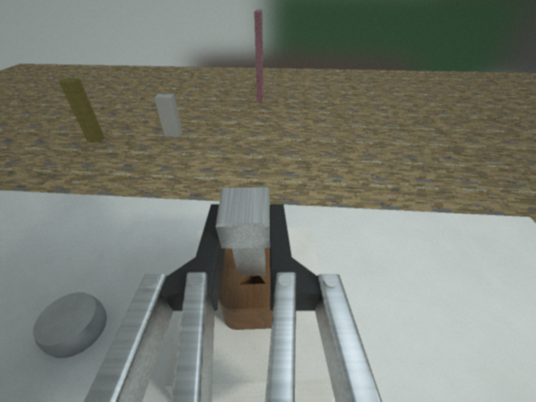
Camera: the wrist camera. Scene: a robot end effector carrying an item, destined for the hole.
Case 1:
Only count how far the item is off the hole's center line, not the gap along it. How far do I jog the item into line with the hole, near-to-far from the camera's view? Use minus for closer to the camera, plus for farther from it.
+3.6 mm
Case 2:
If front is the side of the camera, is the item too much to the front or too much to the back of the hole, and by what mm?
Too much to the front, 3.6 mm.
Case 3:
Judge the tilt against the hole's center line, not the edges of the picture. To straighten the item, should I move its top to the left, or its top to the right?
Top to the right
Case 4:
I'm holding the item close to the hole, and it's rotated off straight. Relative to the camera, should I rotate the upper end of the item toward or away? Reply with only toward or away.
away
